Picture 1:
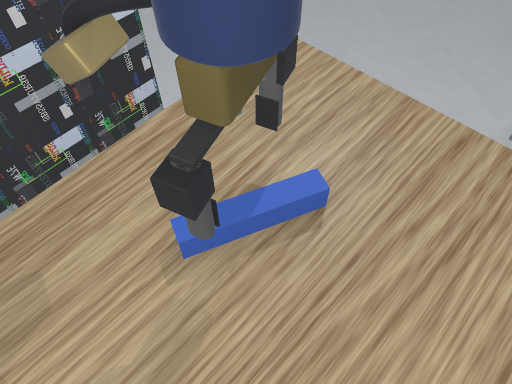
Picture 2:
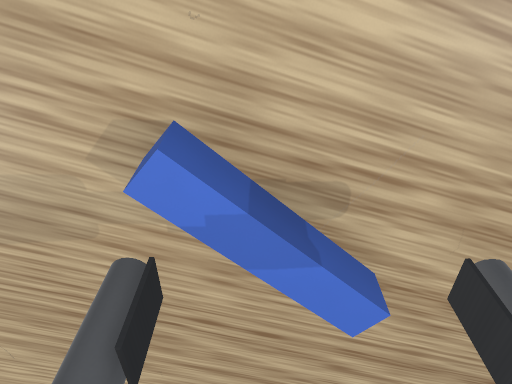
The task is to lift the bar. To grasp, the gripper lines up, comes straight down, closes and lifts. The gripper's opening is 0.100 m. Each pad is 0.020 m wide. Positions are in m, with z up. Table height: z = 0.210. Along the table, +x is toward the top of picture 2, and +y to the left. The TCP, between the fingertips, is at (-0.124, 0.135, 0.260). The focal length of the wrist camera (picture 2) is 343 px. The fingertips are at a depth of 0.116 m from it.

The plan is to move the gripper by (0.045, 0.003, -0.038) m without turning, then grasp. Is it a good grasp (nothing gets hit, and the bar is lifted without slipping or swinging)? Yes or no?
No

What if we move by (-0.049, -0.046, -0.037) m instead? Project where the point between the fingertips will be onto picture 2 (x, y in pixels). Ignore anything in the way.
(380, 292)

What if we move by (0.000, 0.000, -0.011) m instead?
(303, 255)

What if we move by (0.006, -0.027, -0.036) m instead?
(361, 202)

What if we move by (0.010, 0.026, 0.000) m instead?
(229, 256)

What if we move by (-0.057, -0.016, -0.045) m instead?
(317, 289)

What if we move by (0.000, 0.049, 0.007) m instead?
(156, 293)
